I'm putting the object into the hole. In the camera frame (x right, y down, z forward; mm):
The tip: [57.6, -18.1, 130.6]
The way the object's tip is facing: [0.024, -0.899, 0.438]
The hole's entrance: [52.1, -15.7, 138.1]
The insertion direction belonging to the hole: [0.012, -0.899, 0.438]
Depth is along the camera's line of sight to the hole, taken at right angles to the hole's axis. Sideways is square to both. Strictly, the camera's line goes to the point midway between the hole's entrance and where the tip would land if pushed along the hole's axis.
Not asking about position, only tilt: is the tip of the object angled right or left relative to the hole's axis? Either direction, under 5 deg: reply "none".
none

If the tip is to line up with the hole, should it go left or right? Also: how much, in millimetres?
left, 8.3 mm

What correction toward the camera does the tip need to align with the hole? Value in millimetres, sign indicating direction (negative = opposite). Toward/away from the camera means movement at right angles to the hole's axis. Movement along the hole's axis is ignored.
-4.6
